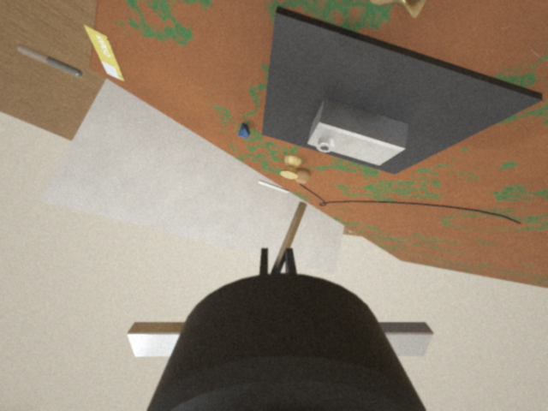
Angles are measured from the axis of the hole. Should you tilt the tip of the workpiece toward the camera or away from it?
toward

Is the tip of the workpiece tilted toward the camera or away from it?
away

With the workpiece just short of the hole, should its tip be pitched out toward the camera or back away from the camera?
Out toward the camera

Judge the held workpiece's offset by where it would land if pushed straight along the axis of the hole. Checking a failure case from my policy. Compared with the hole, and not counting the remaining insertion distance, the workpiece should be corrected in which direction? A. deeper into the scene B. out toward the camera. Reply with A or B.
B

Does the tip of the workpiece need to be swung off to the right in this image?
No.

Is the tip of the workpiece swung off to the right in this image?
Yes.

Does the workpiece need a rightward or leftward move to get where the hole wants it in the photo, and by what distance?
Rightward, 6.7 mm
